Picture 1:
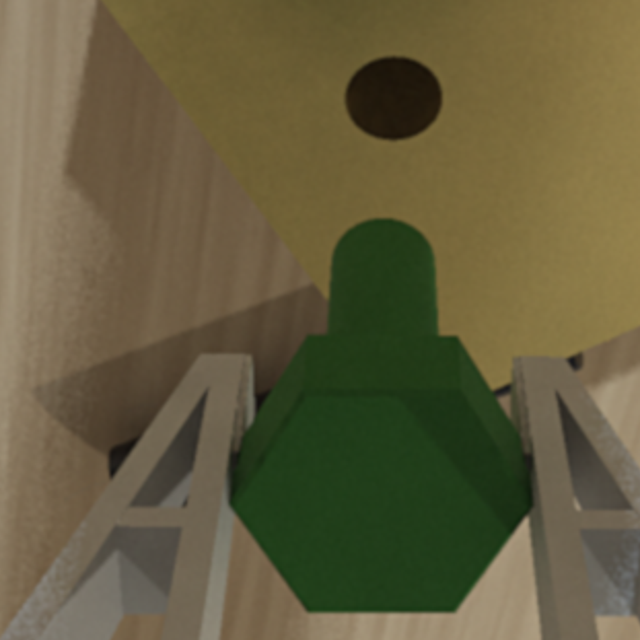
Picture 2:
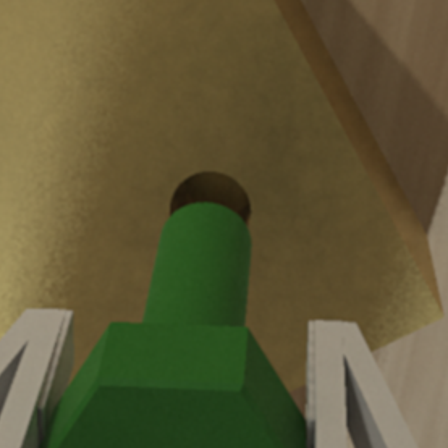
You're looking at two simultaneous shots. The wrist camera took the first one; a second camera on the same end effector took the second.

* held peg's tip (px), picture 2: (205, 244)
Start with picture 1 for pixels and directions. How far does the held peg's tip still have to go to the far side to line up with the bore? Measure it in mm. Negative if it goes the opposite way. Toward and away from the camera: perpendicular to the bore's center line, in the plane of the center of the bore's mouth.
-3.4
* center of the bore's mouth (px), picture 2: (210, 211)
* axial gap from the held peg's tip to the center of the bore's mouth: 27.7 mm
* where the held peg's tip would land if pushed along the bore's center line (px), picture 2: (223, 187)
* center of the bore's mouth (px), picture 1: (393, 99)
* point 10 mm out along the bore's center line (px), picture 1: (395, 146)
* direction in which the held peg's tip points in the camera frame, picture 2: [0.05, -0.37, 0.93]
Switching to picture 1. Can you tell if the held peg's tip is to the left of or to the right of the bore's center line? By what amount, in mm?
left, 1.9 mm
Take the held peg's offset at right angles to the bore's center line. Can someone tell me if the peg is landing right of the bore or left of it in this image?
It's landing left of it.
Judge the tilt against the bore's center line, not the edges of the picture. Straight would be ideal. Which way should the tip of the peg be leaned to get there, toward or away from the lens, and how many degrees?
Toward the lens, 11°
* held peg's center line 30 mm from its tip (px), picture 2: (185, 382)
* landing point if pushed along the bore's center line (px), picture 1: (378, 124)
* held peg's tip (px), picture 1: (383, 265)
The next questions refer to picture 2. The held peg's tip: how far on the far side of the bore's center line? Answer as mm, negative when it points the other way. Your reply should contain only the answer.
-3.8
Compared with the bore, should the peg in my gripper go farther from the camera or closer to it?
It should go farther from the camera.
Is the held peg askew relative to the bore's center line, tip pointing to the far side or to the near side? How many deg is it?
near side, 10°
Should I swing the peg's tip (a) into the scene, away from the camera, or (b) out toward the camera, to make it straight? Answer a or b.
a
